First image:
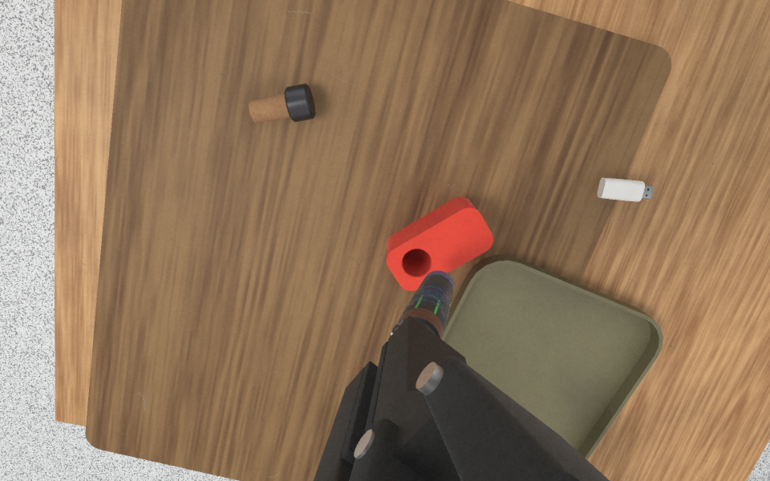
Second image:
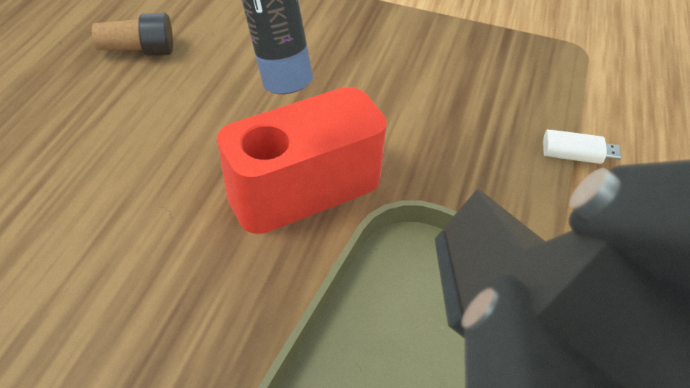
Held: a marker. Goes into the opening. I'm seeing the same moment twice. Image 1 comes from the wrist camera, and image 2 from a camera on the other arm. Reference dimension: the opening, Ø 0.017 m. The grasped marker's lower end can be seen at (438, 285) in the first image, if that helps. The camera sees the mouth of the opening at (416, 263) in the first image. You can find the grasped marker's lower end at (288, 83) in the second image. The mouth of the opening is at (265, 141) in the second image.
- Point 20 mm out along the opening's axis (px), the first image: (418, 275)
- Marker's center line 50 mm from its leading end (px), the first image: (428, 310)
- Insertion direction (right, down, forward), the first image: [0.02, -0.29, 0.96]
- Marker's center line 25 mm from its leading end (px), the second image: (272, 8)
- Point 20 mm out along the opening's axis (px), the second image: (261, 98)
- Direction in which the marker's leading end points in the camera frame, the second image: [0.14, 0.78, 0.61]
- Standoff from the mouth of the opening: 29 mm
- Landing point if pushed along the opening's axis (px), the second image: (291, 146)
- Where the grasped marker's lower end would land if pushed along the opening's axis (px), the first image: (433, 266)
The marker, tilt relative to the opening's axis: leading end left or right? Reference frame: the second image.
Right
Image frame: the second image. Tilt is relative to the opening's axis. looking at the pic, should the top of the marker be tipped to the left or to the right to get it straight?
right
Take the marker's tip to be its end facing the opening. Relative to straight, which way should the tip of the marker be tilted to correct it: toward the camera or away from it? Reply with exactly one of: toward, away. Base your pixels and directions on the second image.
away
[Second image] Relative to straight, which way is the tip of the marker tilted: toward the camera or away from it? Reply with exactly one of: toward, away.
toward
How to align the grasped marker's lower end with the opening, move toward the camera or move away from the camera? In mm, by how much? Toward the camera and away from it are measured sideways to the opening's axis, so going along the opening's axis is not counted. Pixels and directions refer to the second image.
Away, 4 mm
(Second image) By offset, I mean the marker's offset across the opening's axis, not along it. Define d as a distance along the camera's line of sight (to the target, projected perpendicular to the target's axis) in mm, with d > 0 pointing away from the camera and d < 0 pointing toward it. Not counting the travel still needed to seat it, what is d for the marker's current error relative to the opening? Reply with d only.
-4
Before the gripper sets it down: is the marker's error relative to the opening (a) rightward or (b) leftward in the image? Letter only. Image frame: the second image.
a
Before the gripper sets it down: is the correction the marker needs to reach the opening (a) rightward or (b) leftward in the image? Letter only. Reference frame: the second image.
b
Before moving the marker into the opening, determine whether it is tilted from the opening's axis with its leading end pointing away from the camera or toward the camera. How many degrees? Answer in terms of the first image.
Away, 13°
